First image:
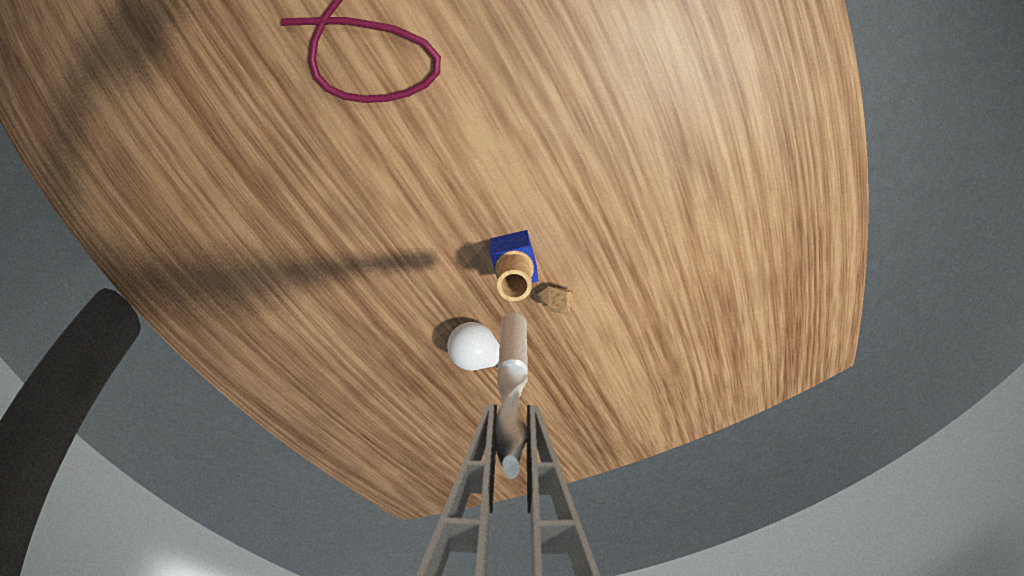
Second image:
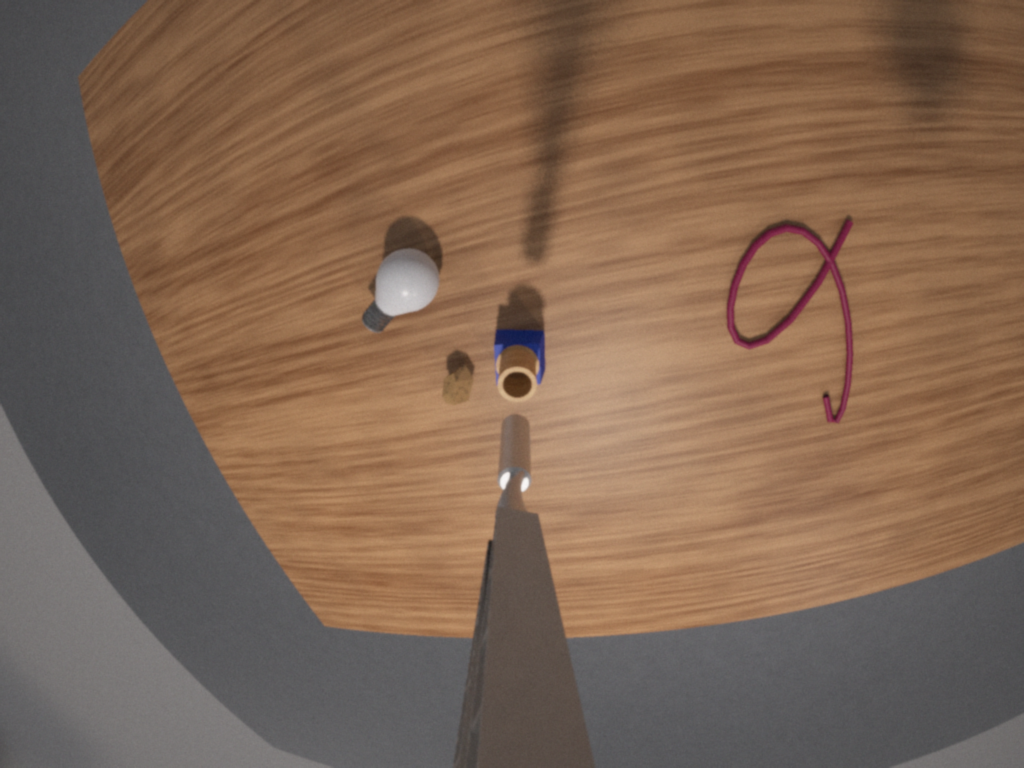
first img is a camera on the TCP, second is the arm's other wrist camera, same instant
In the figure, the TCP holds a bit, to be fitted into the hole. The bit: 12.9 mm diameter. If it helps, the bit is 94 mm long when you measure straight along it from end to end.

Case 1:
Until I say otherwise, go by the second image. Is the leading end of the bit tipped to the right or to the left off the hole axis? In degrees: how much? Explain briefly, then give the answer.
Leading end at (515, 425)
50 mm back along its center line: (514, 495)
If it were straight, that would be at (514, 495)
The difference has a component of 0.0 px to the right
At about 2.74 px/mm, that's 0.0 / 2.74 = 0.0 mm
Its back end leans asin(0.0 / 50) = 0° that way
Final answer: 0 deg

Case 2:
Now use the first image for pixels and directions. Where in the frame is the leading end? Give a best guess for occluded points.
(513, 322)

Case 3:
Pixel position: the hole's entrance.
(514, 285)

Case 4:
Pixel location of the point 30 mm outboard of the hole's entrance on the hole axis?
(513, 310)

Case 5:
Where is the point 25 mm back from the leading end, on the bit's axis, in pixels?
(513, 350)

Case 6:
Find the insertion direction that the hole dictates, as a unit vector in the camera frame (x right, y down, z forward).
[0.01, -0.45, 0.89]

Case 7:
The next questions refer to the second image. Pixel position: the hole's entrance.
(517, 384)

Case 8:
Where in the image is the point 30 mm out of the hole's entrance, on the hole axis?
(516, 413)

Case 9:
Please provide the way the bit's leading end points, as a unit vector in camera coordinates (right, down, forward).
[0.02, -0.44, 0.90]

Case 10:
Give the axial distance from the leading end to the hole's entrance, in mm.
41.2

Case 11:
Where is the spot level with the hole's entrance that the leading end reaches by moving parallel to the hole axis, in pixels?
(516, 384)

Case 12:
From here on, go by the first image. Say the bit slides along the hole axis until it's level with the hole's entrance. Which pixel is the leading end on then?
(514, 286)
